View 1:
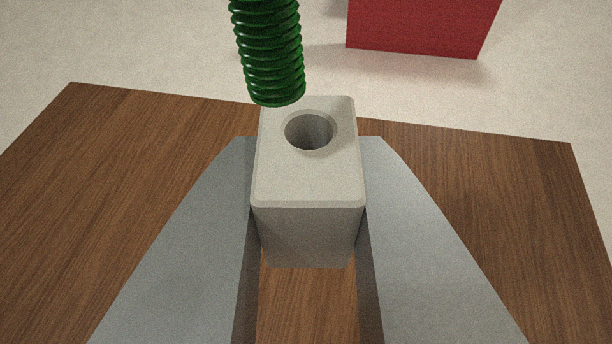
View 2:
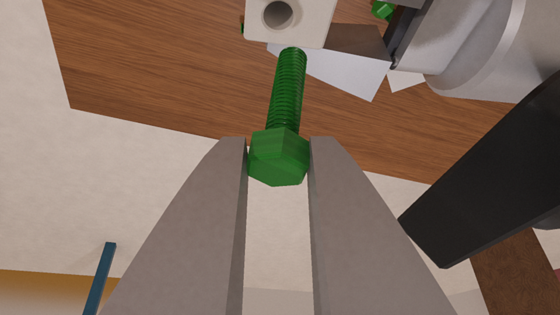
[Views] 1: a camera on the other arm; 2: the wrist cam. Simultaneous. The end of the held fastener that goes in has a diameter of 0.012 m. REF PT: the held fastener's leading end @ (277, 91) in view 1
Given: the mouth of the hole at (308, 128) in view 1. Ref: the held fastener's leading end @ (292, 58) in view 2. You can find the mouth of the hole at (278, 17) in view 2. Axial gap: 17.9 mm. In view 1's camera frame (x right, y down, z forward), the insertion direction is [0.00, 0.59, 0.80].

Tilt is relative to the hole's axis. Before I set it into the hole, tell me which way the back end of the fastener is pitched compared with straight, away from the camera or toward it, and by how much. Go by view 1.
Away from the camera by 6.9°
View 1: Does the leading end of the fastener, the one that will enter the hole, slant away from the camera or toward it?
toward
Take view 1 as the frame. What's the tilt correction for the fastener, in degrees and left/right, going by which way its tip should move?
4.0° left
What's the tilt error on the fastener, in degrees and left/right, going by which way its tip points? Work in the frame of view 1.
4.0° right
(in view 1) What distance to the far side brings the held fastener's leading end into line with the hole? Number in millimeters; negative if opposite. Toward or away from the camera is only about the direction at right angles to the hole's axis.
6.5
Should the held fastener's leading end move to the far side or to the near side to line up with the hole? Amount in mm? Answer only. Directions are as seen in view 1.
6.5 mm to the far side
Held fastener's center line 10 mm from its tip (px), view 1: (270, 44)
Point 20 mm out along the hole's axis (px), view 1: (309, 62)
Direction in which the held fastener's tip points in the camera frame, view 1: [0.08, 0.68, 0.73]
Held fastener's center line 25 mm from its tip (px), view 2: (286, 103)
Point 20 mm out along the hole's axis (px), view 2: (278, 44)
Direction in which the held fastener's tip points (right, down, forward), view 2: [0.12, -0.83, 0.54]
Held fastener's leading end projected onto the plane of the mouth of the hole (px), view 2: (291, 33)
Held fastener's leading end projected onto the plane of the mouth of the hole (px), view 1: (283, 148)
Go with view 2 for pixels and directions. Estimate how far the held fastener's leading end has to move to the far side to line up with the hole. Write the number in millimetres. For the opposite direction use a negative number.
-7.6
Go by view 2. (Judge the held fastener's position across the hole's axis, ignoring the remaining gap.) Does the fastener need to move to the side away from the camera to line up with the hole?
No
